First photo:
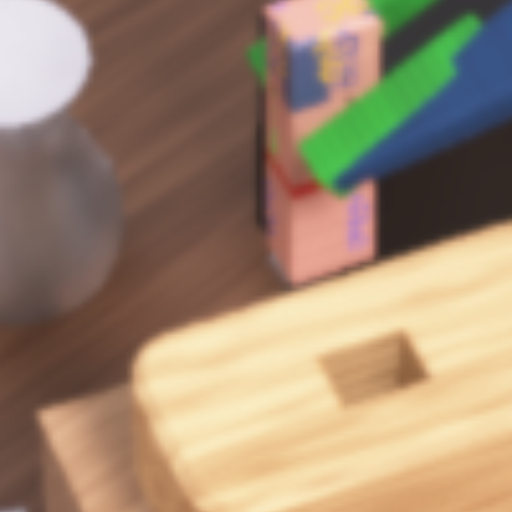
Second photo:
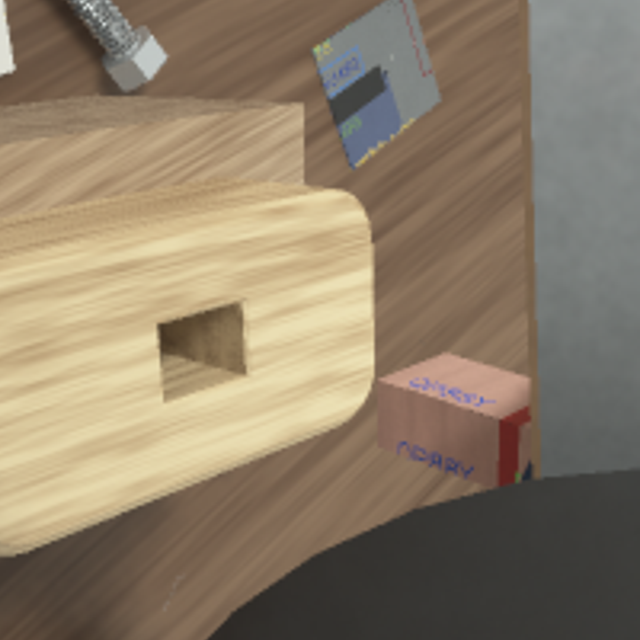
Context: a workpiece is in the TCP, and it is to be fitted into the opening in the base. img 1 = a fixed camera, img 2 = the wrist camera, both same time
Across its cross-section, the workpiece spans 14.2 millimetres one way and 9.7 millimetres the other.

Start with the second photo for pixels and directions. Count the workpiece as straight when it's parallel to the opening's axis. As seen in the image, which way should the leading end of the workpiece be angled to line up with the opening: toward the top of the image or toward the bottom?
bottom
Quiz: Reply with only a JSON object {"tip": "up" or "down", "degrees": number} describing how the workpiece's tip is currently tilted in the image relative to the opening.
{"tip": "up", "degrees": 3}
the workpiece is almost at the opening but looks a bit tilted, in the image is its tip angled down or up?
its tip is angled up.
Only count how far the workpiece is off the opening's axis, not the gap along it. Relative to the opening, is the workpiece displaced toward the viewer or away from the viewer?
Away from the viewer
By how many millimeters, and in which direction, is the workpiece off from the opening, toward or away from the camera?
10.0 mm away from the camera
